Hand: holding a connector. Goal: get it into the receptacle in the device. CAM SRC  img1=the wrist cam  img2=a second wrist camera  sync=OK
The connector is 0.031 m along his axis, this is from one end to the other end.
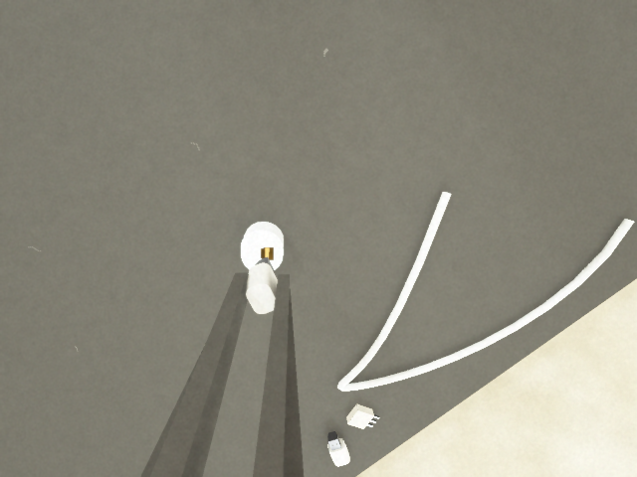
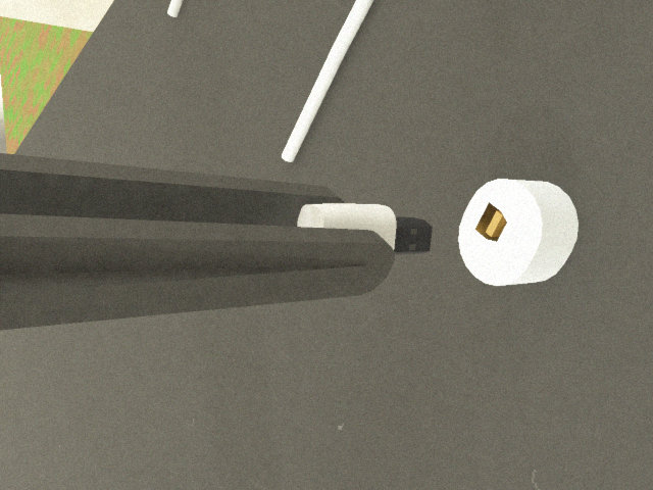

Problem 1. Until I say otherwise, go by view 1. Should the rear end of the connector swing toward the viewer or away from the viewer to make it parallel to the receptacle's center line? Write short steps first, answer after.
If it were straight, the connector would be seen about 27° from end-on
It's seen about 25° from end-on
Its rear end leans 27 - 25 = 2° toward the viewer, so its tip points away from the viewer
Answer: away

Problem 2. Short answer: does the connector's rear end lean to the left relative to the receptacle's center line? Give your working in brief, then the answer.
Tip at (264, 266)
30 mm back along its center line: (261, 297)
If it were straight, that would be at (258, 299)
The difference has a component of 3.4 px to the right
At about 2.52 px/mm, that's 3.4 / 2.52 = 1.3 mm
Its rear end leans asin(1.3 / 30) = 2° that way, so its tip points to the left
Answer: no

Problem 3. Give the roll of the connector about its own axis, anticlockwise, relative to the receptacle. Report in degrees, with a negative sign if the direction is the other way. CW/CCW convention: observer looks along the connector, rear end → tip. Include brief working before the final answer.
Across its tip, its midline runs from (257, 268) to (271, 263)
Matched to the receptacle, that would run from (256, 266) to (271, 266)
So it's rolled about 24° anticlockwise
Answer: 24

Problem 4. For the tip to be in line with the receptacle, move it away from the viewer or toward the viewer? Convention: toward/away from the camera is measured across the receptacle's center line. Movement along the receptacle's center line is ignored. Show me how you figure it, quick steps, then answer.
View 1: tip at (264, 266), receptacle at (266, 253)
View 2: tip at (421, 236), receptacle at (491, 223)
Let g be the gap along the axis, d the offset away from view 1's camera, and s the offset to the right in view 1
s ≈ -0.2 mm
In view 1 it looks 6.2 mm out along the axis: 0.42 g + 0.91 d = 6.2
In view 2 it looks 16.0 mm out along the axis: 0.63 g - 0.52 d + 0.58 s = 16.0
Solving: g = 22.6 mm, d = -3.6 mm
Answer: away
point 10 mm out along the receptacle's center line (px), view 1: (265, 261)
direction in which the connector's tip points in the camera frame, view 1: [-0.14, -0.34, 0.93]
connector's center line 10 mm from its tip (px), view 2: (387, 236)
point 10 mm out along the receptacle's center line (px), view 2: (465, 224)
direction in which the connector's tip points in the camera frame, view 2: [0.83, -0.02, 0.56]
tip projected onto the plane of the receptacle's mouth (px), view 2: (484, 235)
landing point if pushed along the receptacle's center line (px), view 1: (267, 247)

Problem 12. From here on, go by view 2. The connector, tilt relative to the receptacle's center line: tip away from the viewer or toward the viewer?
toward

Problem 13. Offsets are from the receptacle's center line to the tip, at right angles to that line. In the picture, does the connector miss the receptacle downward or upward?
It misses downward in the picture.

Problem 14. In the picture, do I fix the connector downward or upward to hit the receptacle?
Fix it upward in the picture.
